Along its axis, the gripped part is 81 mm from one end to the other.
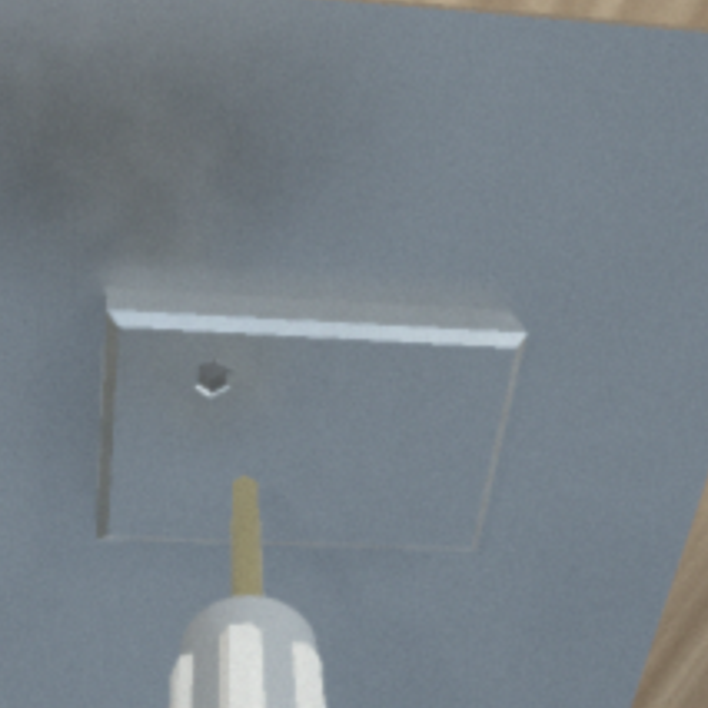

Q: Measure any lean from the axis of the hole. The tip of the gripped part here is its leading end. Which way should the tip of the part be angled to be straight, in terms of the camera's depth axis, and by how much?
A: Toward the camera, 2°

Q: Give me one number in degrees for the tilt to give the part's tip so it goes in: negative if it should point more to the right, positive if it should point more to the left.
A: +6°

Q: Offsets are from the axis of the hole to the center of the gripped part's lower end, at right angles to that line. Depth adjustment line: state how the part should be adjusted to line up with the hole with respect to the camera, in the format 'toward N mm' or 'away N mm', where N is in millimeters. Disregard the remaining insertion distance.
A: toward 11.7 mm

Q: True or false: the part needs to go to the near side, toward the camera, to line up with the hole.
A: True
